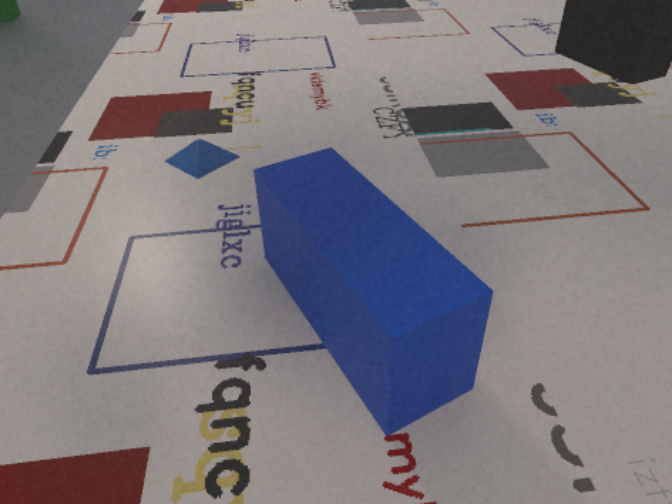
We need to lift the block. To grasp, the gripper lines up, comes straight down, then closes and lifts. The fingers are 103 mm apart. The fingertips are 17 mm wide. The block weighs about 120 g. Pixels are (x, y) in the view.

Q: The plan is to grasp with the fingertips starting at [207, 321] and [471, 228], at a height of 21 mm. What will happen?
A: It's held firmly, and lifts cleanly.
